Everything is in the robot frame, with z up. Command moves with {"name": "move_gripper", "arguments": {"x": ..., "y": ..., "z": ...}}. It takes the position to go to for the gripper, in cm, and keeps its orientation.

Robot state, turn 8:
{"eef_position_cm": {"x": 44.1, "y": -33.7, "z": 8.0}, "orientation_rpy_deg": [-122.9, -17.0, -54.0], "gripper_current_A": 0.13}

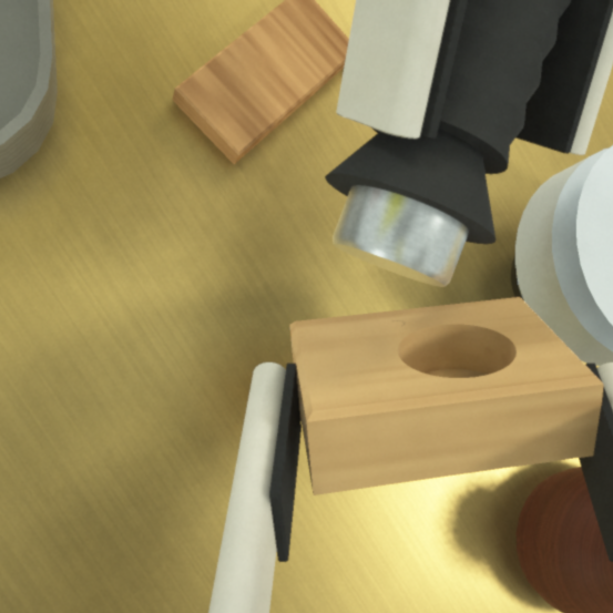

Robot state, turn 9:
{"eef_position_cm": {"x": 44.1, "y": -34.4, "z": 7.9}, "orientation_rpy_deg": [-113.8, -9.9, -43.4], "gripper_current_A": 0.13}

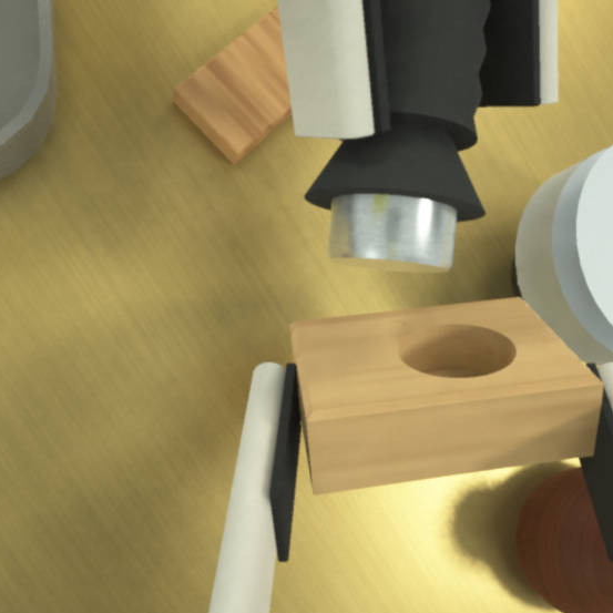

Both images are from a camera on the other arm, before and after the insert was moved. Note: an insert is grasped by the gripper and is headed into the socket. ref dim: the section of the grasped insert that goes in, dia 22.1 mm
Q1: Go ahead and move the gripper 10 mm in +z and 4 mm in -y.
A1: {"name": "move_gripper", "arguments": {"x": 44.1, "y": -34.8, "z": 8.9}}

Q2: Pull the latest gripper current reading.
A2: 0.13 A

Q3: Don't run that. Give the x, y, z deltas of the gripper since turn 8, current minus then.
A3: {"x": 0.0, "y": -0.7, "z": -0.1}
